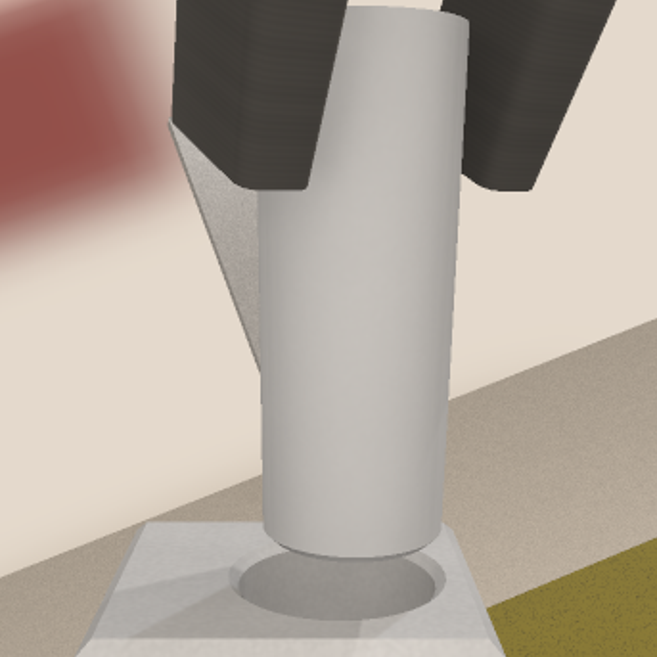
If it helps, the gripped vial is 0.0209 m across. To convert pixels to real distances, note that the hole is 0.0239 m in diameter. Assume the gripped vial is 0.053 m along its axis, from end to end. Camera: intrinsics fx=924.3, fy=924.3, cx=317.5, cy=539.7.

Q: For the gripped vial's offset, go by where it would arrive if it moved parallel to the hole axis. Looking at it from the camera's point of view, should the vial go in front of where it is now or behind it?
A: behind
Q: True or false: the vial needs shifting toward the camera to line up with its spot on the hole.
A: False
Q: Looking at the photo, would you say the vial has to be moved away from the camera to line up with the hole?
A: Yes
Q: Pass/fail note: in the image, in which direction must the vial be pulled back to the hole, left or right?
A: Left
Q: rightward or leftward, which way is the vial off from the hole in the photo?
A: rightward
